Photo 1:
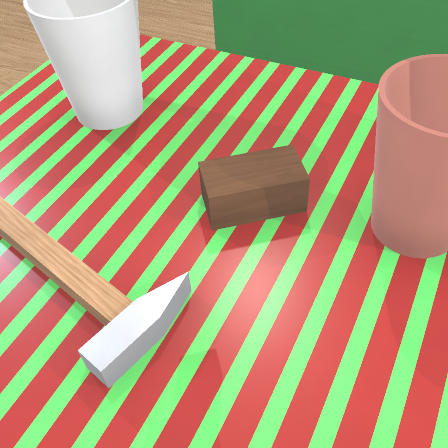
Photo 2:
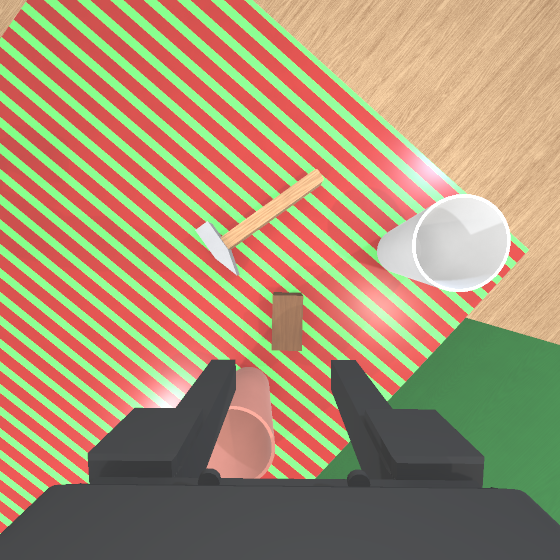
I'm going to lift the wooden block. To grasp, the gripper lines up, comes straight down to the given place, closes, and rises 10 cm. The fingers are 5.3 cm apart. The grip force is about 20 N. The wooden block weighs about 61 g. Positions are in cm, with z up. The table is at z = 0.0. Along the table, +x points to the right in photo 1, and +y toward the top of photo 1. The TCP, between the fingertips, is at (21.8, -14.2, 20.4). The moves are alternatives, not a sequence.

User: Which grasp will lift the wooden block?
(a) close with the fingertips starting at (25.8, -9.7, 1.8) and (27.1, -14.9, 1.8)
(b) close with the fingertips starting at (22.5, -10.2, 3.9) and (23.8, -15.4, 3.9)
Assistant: (a)

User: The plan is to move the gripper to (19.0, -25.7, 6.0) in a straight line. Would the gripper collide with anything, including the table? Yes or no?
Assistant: No

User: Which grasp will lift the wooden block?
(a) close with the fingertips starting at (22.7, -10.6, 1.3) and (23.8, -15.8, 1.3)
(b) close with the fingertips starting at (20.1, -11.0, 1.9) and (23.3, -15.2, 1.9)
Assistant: (a)
